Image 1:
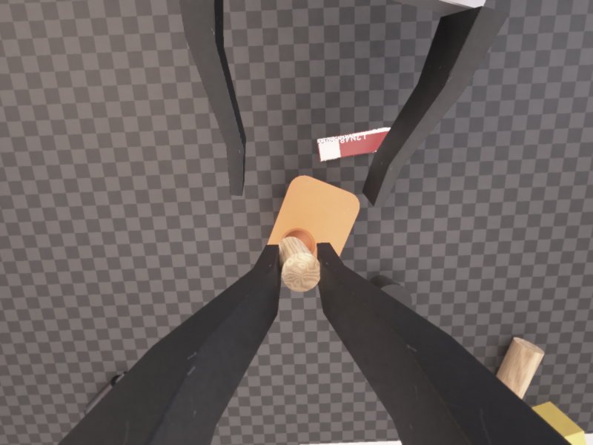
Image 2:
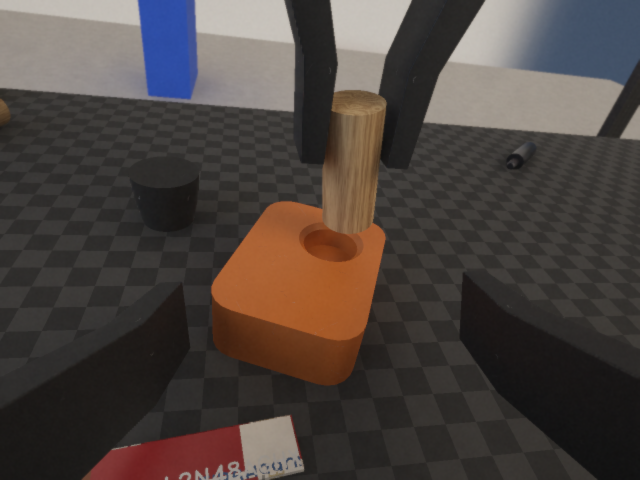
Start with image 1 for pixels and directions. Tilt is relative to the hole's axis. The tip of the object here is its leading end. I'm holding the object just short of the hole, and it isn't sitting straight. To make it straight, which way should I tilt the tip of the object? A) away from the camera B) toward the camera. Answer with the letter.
B

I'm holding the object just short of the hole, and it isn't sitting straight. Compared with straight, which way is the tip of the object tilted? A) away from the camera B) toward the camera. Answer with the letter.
A

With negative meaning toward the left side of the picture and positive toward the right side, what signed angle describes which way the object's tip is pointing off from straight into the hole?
-8°

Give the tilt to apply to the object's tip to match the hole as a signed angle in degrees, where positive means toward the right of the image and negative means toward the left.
+8°

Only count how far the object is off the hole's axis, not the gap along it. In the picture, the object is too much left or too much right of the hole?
Too much left

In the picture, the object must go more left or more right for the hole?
More right
